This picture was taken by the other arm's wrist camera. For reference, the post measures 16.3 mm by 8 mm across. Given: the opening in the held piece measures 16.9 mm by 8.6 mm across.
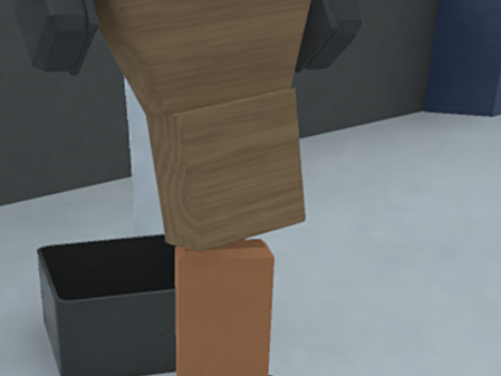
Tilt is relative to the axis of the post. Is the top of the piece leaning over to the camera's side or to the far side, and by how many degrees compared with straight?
To the far side, 3 degrees.

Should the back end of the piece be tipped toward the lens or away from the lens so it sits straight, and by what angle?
Toward the lens, 3°

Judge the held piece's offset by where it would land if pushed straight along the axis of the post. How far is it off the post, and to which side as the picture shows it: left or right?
1.9 mm to the right

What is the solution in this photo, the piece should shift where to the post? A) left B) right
A

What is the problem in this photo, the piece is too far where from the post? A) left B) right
B

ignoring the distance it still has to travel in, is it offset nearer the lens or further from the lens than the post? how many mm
further from the lens, 1.1 mm

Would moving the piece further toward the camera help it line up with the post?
Yes

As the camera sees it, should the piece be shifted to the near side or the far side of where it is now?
the near side

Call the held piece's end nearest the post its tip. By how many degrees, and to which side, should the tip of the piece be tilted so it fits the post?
8° to the left
